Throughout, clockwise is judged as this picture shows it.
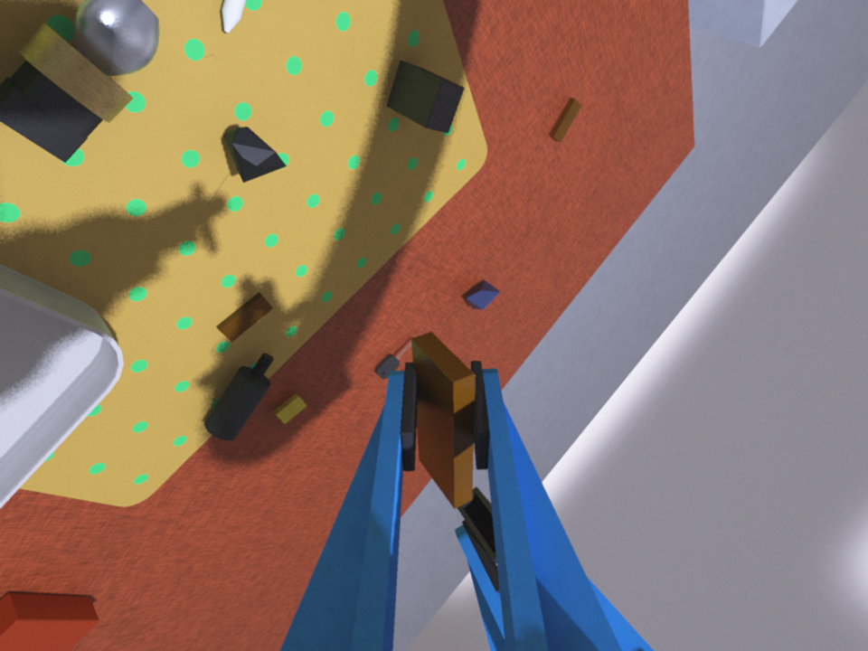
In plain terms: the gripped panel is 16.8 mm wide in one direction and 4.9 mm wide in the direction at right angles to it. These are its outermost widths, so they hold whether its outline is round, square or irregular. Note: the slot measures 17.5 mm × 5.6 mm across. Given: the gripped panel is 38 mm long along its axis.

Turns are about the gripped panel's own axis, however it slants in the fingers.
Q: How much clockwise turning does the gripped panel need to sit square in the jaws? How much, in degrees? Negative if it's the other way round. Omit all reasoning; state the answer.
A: 30

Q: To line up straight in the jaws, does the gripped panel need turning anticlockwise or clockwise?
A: clockwise
